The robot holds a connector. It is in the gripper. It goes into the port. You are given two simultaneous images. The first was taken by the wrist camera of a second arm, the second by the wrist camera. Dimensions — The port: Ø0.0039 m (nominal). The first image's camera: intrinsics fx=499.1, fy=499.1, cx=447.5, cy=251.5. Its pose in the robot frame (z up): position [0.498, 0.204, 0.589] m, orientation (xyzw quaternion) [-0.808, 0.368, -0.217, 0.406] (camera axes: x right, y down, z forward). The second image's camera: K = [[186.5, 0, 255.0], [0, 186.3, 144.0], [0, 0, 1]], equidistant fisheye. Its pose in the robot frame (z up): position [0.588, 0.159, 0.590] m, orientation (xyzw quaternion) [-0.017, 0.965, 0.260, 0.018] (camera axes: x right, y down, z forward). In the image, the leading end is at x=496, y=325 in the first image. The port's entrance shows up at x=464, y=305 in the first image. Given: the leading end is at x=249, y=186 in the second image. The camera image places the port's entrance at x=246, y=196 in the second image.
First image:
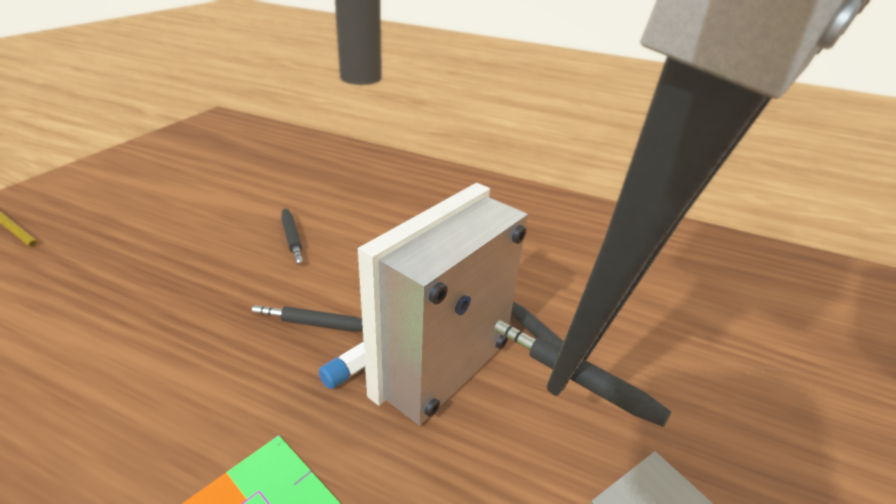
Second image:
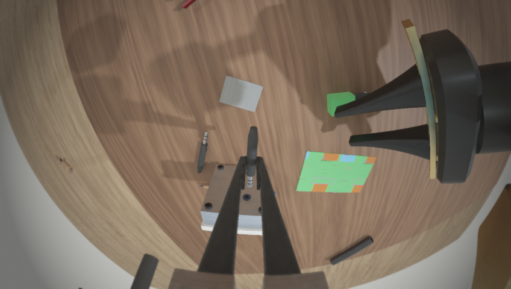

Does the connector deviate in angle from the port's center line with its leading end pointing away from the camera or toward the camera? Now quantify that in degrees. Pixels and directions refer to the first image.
5° away

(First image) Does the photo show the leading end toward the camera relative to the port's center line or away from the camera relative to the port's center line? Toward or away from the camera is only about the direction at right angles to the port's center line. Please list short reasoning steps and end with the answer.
The first image: leading end at x=496, y=325, port at x=464, y=305
The second image: leading end at x=249, y=186, port at x=246, y=196
Let g be the gap along the axis, d the offset away from the first image's camera, and s the offset downward in the first image
s ≈ 0.1 mm
In the first image it looks 11.4 mm out along the axis: 0.91 g + 0.43 d = 11.4
In the second image it looks 2.3 mm across the axis (right is positive): -0.62 d + 0.78 s = 2.3
Solving: g = 14.2 mm, d = -3.6 mm
So: Toward

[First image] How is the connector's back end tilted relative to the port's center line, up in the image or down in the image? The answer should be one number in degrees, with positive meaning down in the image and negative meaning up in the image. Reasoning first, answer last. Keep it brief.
Leading end at x=496, y=325
50 mm back along its center line: x=660, y=415
If it were straight, that would be at x=659, y=418
The difference has a component of 3.3 px up in the image
At about 4.05 px/mm, that's 3.3 / 4.05 = 0.8 mm
Its back end leans asin(0.8 / 50) = 1° that way, so its leading end points down in the image
So: -1

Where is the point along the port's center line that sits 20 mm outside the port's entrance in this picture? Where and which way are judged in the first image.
x=516, y=335

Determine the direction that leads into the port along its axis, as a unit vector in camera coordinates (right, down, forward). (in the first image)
[-0.77, -0.40, 0.50]

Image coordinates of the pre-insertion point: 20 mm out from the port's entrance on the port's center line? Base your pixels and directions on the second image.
x=246, y=178

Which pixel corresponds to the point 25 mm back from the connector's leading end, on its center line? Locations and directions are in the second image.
x=251, y=162

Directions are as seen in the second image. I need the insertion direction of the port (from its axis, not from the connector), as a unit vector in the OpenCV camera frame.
[-0.02, 0.86, 0.50]

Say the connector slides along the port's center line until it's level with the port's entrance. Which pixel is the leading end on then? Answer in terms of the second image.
x=249, y=199

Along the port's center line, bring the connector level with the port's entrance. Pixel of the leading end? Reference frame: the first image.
x=459, y=303

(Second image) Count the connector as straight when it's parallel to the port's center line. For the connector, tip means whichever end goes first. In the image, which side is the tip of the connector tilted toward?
Left

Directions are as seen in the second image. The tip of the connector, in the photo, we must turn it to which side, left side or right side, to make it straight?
right
